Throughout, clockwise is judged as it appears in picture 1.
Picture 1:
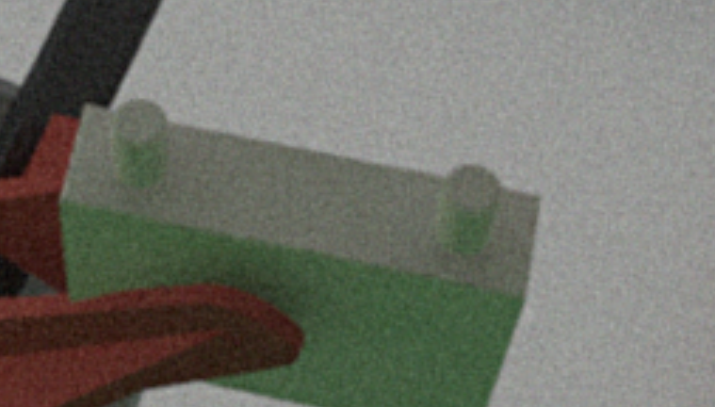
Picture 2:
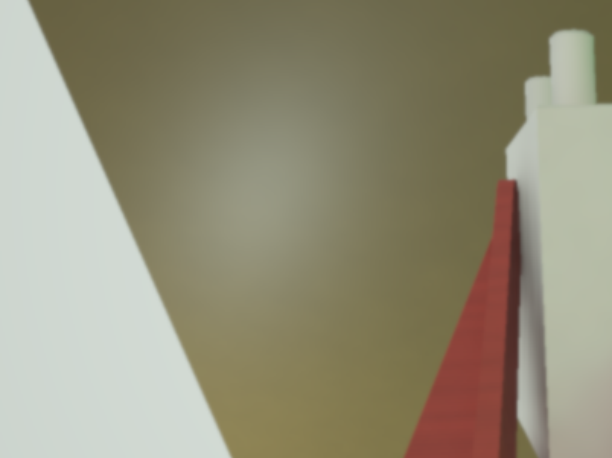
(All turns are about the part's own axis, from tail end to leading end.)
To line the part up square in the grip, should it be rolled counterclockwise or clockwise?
Clockwise
